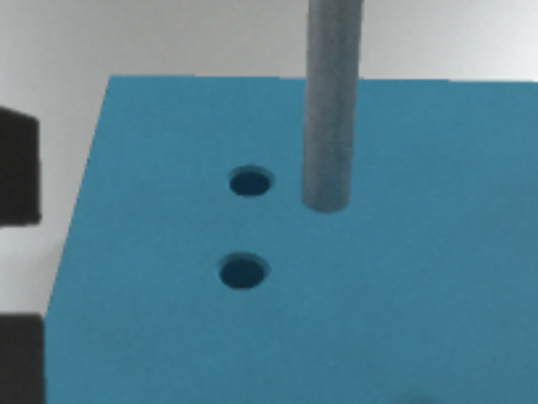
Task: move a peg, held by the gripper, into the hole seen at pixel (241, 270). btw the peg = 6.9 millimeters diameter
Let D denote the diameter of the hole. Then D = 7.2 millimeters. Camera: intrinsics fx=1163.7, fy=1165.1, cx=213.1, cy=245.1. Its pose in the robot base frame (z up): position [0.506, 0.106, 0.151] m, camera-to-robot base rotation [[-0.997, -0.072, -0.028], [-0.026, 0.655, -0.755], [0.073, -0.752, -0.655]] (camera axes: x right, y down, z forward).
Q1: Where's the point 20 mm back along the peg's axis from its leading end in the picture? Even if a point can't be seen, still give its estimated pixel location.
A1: [331, 75]
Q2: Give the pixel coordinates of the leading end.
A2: [325, 198]
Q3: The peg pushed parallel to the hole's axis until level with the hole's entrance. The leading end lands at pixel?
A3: [321, 295]
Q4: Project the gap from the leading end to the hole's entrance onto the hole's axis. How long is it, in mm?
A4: 18.7 mm
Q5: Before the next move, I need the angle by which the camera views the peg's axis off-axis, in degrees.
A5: 54
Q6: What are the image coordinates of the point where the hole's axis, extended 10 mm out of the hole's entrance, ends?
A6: [240, 221]
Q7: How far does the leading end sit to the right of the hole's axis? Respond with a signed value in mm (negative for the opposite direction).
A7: 12.4
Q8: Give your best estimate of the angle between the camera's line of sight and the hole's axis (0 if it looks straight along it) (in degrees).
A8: 48
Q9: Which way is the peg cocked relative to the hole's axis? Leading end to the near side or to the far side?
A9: near side
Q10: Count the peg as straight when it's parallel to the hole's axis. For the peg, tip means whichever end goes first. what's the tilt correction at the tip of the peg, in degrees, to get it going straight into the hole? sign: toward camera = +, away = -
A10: -3°
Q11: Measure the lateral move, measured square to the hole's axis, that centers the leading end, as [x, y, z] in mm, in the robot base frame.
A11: [12.2, -5.7, -1.3]
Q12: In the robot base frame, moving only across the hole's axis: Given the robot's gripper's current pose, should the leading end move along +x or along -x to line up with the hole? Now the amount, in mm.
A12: 12.2 mm +x
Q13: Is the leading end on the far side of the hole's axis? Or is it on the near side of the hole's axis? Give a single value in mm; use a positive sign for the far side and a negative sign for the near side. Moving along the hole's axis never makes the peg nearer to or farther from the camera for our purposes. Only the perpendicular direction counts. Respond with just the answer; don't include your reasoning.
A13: -5.5
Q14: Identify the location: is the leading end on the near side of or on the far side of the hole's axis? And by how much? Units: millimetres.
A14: 5.5 mm to the near side
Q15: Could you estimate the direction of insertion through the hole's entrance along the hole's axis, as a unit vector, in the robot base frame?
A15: [-0.10, 0.01, -0.99]
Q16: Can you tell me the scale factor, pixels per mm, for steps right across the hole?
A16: 6.4
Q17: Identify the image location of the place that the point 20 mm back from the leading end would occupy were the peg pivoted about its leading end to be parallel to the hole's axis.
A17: [330, 78]
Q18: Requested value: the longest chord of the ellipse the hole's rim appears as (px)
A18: 46
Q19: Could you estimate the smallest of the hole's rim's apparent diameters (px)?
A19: 30
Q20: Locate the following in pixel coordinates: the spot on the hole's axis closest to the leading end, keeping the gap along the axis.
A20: [239, 175]
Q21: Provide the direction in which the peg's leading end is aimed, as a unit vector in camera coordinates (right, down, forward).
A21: [0.02, 0.79, 0.62]
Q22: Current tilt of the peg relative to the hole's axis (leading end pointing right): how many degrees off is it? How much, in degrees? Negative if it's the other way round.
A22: -1
